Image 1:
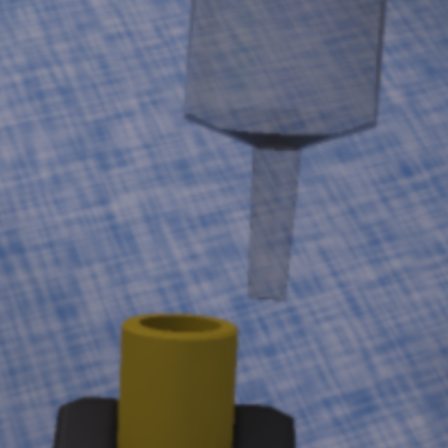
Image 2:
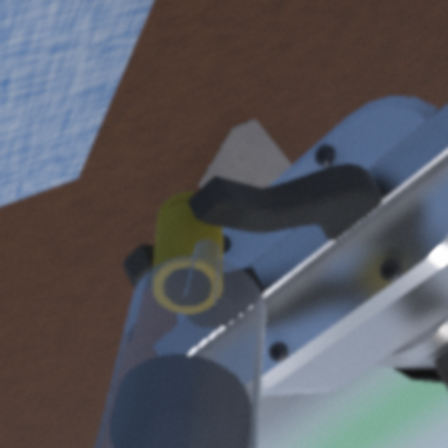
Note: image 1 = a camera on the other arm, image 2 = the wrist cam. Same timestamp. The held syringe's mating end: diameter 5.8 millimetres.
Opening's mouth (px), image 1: (180, 323)
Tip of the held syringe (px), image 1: (266, 298)
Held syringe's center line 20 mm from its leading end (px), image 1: (278, 129)
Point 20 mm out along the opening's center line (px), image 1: (188, 148)
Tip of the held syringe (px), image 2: (207, 250)
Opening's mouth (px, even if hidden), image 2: (187, 287)
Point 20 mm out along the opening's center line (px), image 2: (184, 356)
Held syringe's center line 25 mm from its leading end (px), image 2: (195, 329)
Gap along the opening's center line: 2.7 mm
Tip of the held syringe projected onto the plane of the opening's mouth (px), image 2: (207, 241)
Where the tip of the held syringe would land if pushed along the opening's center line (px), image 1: (265, 320)
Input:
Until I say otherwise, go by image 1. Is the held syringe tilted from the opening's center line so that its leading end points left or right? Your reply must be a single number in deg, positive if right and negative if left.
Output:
-0.7
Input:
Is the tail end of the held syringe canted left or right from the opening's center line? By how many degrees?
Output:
0.7 degrees right
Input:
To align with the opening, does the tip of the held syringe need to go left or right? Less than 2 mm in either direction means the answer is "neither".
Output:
Left
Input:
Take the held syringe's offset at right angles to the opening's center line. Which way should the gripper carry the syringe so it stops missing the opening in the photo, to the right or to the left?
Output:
It should carry it to the left.
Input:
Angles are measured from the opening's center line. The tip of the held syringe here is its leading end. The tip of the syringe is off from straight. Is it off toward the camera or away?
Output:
toward
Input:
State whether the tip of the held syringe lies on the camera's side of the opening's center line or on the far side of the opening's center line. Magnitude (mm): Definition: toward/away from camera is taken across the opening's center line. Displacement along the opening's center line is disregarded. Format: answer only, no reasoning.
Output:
4.9 mm to the far side
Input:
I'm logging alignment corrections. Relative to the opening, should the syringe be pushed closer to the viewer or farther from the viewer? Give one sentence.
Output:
It should be pushed closer to the viewer.
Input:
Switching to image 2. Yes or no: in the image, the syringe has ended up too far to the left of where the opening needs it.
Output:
No
